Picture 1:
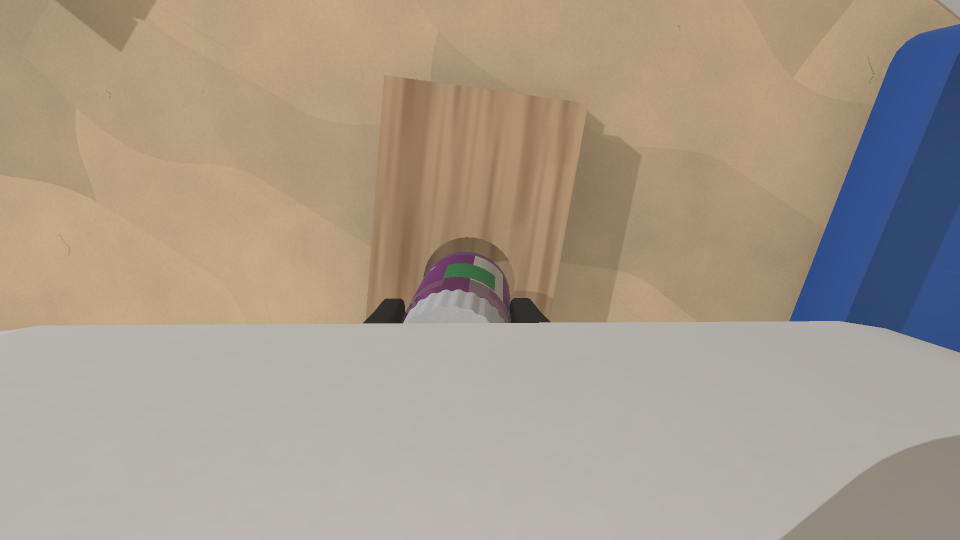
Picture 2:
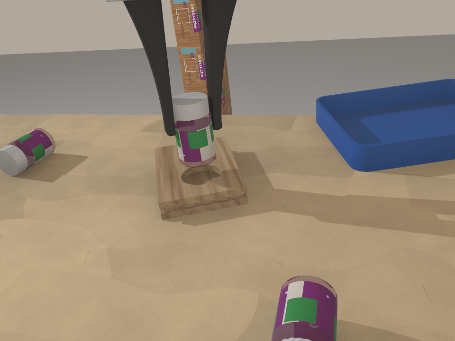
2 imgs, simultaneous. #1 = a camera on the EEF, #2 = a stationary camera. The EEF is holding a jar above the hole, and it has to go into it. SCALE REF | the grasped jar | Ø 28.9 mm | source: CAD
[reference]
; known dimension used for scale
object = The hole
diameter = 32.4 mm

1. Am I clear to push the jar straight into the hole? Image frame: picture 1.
Yes. It's lined up and straight, so push it straight in.
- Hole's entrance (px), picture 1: [468, 281]
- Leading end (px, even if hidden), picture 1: [465, 292]
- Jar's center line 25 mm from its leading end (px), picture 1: [459, 320]
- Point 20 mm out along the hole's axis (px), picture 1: [464, 300]
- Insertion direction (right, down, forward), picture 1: [0.03, -0.26, 0.97]
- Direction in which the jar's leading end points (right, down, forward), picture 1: [0.03, -0.26, 0.97]
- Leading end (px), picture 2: [198, 160]
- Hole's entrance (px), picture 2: [200, 174]
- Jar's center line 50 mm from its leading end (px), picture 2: [188, 99]
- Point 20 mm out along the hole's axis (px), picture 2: [197, 152]
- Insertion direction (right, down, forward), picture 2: [0.10, 0.87, 0.49]
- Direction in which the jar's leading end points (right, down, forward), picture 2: [0.11, 0.87, 0.49]
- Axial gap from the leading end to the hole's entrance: 13 mm
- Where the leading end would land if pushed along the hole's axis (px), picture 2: [200, 174]
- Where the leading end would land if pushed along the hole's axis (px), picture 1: [468, 281]
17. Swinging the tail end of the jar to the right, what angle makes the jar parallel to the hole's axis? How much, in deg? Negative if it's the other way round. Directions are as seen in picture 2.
0
